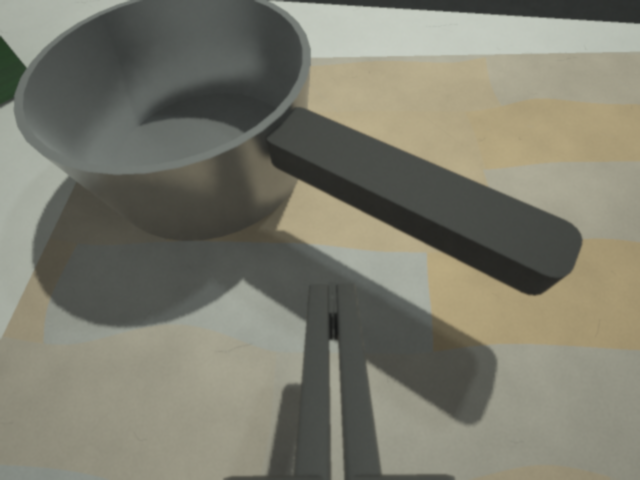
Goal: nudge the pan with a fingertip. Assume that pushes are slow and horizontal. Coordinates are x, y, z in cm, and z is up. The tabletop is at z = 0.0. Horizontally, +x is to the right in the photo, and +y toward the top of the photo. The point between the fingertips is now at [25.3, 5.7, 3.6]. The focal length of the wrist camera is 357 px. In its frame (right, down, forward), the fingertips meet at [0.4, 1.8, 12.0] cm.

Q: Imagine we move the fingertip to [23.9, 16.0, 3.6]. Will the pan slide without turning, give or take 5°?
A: No

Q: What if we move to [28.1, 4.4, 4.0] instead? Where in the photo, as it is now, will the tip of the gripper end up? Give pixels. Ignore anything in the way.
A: [425, 329]

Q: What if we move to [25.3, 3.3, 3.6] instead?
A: [333, 368]

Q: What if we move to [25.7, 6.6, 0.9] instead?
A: [343, 298]
